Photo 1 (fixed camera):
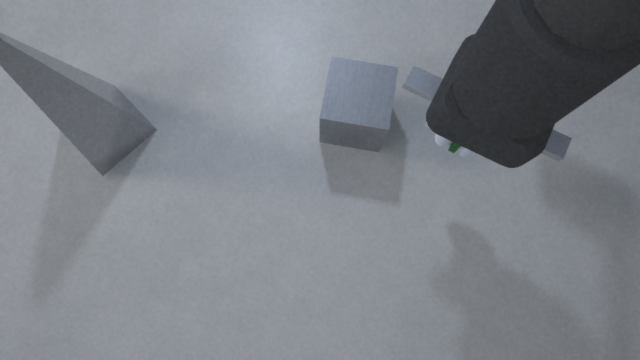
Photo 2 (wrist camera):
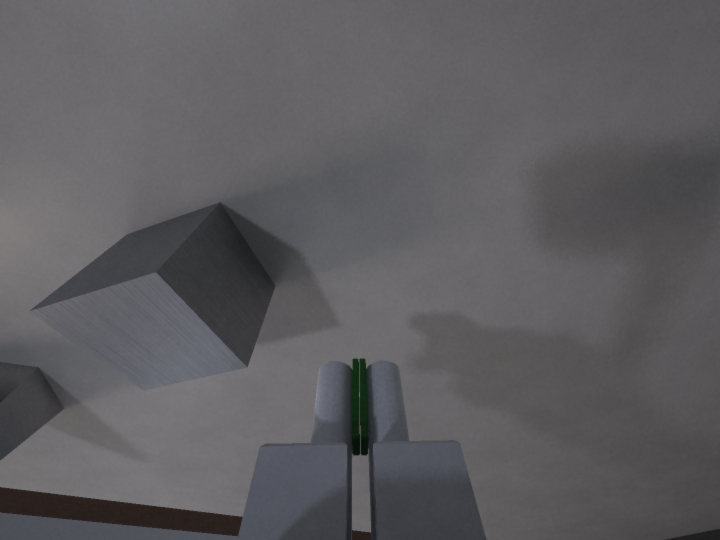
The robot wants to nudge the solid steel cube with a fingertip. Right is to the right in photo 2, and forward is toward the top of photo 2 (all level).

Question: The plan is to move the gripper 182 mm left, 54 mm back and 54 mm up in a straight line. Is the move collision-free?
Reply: Yes.
